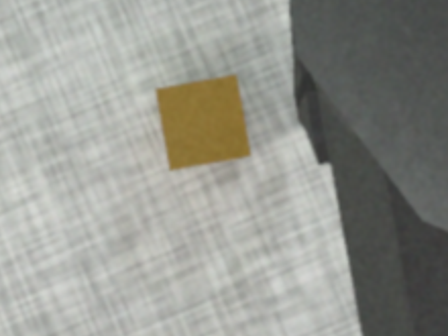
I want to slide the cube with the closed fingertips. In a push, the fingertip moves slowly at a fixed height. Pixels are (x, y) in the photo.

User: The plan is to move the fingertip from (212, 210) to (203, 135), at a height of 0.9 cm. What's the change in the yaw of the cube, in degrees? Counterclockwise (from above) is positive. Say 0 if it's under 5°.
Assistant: 0
